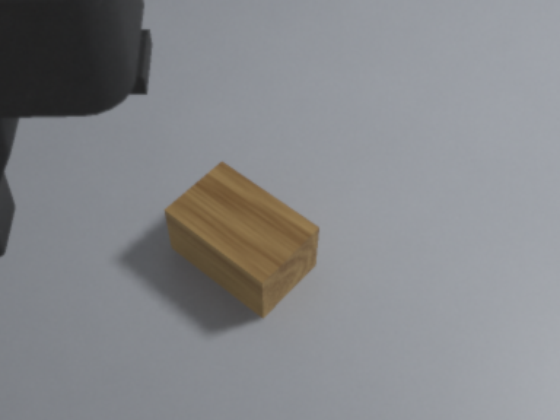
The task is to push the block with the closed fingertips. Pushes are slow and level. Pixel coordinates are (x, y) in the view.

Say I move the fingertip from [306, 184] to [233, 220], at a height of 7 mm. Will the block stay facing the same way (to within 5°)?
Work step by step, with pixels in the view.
In the view, it goes mostly left.
The center of mass is at [242, 238]. Projected to the push's height, it's at [242, 248].
The push's line passes above the center of mass.
Pushing left, above the center of mass, turns it counterclockwise.
Answer: No.
